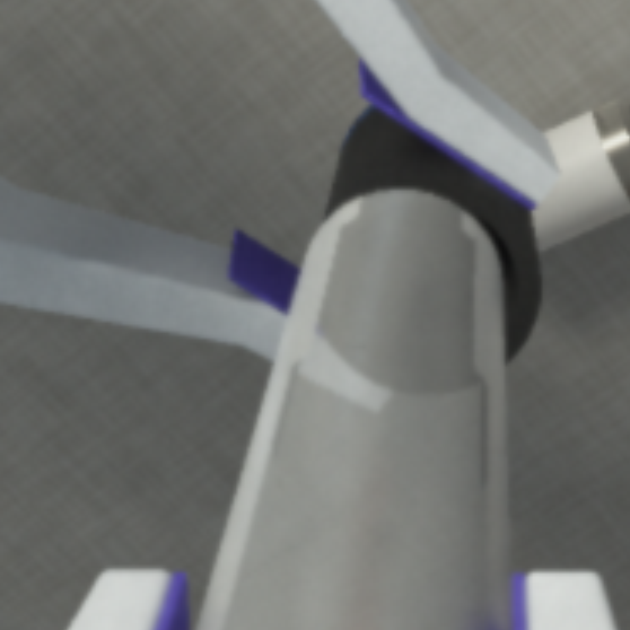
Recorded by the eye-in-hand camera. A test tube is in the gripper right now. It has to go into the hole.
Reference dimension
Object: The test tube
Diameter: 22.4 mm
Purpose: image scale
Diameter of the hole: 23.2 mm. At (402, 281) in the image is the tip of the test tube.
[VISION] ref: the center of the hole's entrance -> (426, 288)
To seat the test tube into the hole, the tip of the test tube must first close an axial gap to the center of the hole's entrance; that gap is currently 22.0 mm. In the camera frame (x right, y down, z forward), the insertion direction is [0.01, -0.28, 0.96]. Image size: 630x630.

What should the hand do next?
Move the test tube 2.9 mm right and 8.7 mm away from the camera. Then slide it straight in.
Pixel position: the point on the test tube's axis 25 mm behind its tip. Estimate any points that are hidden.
(390, 372)
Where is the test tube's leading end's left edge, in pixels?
(313, 275)
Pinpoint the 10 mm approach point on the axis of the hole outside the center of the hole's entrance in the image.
(424, 317)
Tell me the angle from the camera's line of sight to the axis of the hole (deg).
20
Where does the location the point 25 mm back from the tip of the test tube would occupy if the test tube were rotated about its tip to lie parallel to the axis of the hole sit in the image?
(394, 368)
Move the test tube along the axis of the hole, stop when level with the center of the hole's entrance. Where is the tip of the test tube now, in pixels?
(407, 221)
